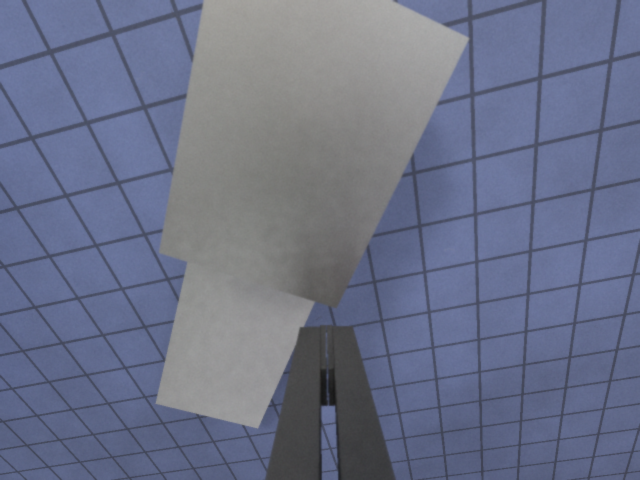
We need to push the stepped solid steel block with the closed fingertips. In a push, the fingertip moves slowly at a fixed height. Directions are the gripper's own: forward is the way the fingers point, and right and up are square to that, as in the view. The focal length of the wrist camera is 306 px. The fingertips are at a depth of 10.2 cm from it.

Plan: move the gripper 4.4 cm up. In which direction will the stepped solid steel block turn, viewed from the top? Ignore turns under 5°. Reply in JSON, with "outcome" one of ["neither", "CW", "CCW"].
{"outcome": "CCW"}

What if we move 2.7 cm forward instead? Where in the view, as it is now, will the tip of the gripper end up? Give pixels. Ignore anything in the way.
[325, 296]

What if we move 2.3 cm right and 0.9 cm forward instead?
[389, 323]

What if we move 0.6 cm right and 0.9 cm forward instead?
[342, 325]

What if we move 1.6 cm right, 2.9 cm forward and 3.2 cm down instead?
[362, 349]

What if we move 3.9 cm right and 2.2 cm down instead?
[437, 387]

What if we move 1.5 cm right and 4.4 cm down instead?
[366, 428]
